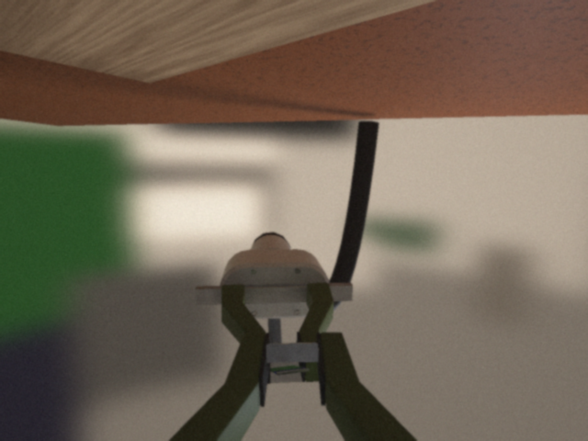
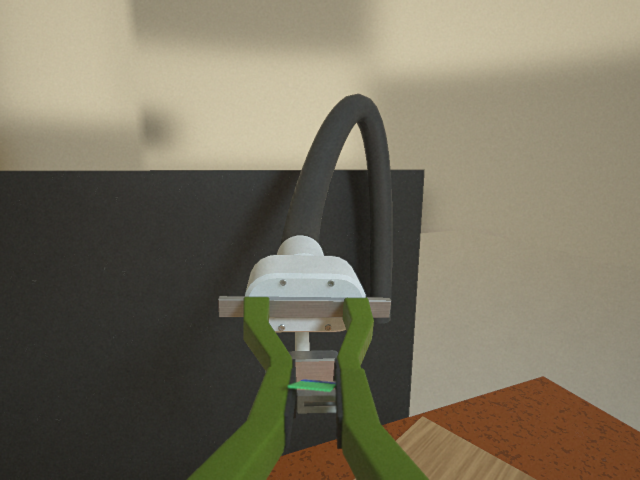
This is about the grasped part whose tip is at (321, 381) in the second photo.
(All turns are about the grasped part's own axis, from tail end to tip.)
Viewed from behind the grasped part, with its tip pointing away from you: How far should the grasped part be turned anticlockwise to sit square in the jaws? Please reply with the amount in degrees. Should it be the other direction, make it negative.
4
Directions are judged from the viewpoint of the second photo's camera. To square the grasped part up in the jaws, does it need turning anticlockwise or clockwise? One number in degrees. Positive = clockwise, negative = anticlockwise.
-4
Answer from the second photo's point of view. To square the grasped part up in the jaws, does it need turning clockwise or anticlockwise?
anticlockwise
